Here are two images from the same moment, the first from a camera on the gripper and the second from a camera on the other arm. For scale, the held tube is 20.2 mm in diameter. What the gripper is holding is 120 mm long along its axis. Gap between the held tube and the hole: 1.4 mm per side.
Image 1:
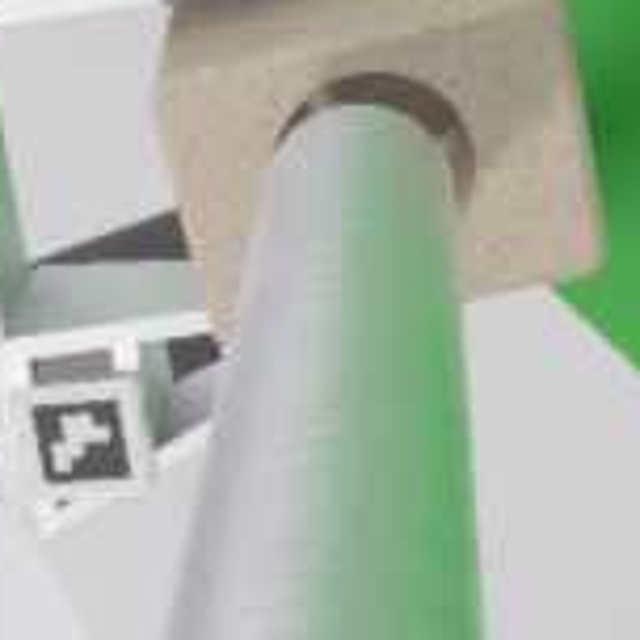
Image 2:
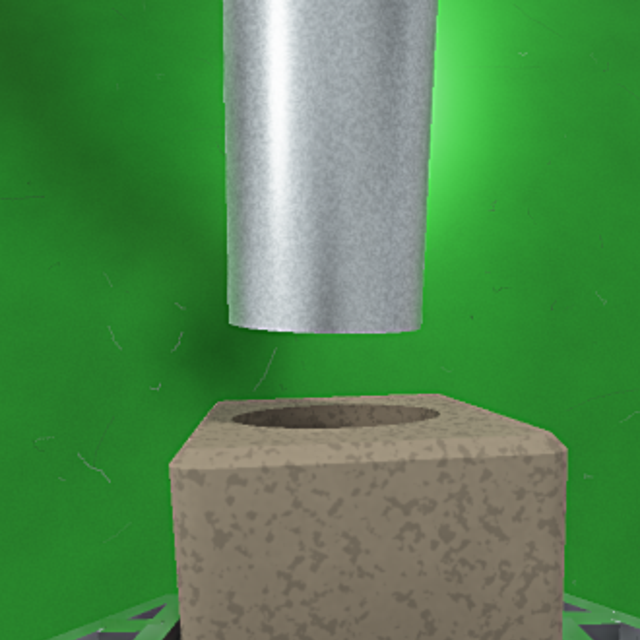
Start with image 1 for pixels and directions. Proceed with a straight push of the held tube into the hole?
No. Tilt the held tube's back end 6 degrees to the right and 2 degrees nearer to the camera, pivoting on its tip. Move the held tube 2.0 mm to the right and 1.0 mm further from the camera. Then push it straight in.
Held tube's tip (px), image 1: [359, 195]
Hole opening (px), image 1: [373, 173]
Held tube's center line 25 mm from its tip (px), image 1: [351, 295]
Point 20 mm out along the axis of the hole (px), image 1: [387, 231]
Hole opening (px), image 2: [336, 414]
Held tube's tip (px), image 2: [325, 323]
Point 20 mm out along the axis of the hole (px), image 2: [330, 227]
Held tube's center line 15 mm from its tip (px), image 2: [328, 171]
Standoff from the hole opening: 9.9 mm
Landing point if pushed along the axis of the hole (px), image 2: [328, 417]
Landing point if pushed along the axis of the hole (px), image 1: [353, 168]
